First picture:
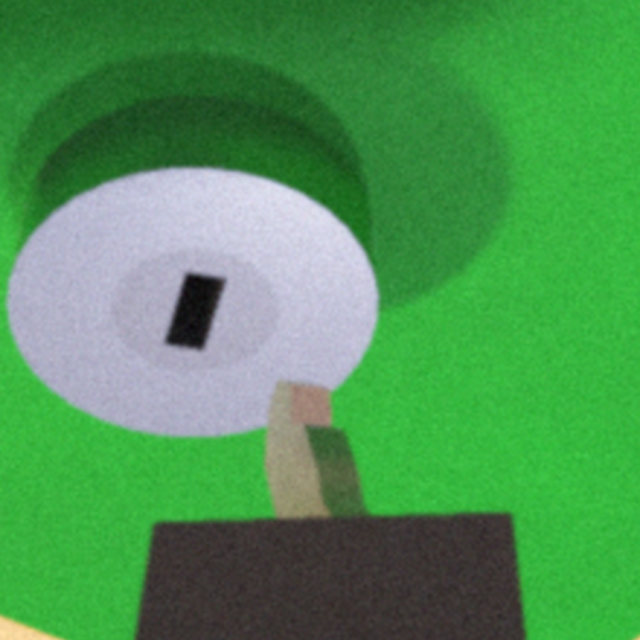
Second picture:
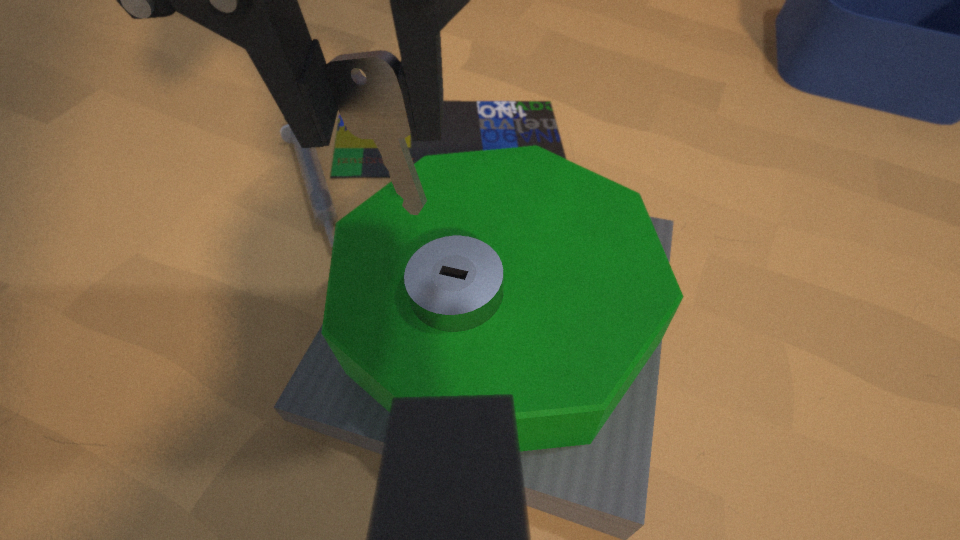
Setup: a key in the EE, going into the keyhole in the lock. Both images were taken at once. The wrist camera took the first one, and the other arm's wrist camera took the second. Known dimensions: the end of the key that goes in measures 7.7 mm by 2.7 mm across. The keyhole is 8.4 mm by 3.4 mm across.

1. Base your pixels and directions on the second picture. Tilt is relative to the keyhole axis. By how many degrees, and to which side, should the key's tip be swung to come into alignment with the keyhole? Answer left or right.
8 degrees, left

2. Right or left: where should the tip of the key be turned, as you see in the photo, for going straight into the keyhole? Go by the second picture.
left

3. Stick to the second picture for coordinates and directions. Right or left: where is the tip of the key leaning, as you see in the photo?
right

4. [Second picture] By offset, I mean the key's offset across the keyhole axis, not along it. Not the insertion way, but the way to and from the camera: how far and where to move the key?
9.8 mm closer to the camera

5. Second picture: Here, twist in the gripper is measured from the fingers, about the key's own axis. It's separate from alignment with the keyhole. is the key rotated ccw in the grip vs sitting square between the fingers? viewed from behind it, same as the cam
no

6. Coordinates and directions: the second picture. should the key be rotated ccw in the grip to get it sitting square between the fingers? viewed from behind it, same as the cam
yes

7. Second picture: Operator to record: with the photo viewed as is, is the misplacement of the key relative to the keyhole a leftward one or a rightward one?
Leftward

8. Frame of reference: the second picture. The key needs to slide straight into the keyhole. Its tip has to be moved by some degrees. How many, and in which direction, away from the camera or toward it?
11 degrees, away from the camera.

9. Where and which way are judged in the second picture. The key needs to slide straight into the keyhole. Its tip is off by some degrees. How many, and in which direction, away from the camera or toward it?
11 degrees, toward the camera.
